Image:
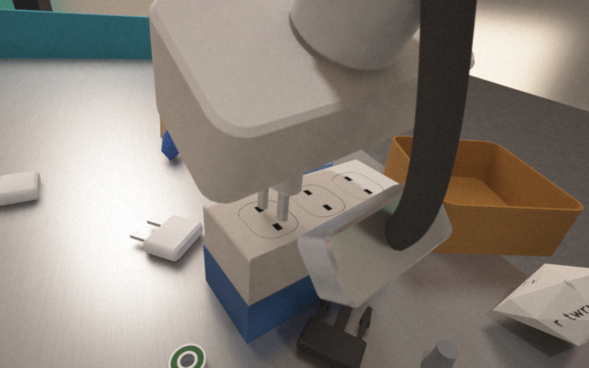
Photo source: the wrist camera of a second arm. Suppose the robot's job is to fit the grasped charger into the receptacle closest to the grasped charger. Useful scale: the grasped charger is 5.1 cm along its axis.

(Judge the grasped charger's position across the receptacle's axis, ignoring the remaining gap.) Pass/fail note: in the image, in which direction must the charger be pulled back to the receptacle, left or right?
Left
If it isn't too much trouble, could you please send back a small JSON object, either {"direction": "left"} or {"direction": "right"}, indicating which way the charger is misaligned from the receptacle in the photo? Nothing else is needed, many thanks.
{"direction": "right"}
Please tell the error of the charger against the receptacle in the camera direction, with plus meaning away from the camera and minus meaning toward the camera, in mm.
-3.2 mm
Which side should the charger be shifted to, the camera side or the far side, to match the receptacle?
The far side, 3.2 mm.
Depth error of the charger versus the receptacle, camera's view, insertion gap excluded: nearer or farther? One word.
nearer
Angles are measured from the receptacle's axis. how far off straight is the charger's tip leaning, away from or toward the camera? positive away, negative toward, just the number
-14°
